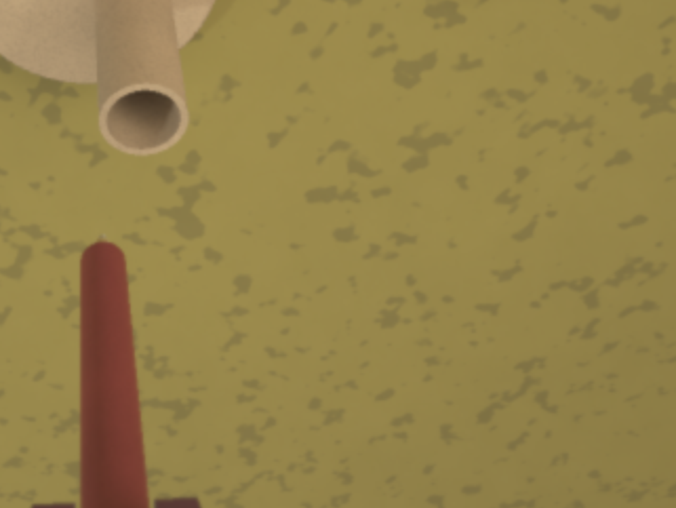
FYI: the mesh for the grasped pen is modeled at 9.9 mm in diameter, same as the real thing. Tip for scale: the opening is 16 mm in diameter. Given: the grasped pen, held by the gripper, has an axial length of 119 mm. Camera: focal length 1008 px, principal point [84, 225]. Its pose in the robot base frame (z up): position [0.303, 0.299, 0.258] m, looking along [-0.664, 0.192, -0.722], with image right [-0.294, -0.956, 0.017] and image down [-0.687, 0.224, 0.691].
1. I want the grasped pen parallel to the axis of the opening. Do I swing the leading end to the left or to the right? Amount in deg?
right, 0.8°
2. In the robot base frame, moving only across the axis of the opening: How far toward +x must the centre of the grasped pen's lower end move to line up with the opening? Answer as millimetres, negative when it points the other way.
24
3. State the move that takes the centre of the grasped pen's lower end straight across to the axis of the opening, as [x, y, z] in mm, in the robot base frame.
[24.2, -16.7, 0.0]
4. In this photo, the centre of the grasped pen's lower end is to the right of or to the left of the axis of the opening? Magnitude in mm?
left, 11 mm
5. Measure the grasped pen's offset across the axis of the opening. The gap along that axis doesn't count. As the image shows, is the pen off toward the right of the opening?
No
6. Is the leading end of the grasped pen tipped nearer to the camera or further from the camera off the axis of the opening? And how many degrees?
further, 20.7°
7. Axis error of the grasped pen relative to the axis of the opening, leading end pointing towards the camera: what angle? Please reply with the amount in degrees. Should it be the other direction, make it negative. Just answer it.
-20.7
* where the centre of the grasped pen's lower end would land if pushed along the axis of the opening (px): [100, 216]
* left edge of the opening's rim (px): [106, 122]
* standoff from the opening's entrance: 7 mm
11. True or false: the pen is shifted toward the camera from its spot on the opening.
False
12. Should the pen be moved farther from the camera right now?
No
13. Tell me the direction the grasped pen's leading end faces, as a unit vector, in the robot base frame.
[-0.34, 0.09, -0.94]
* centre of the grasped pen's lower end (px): [101, 236]
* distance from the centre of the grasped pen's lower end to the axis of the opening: 29 mm
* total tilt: 20.7°
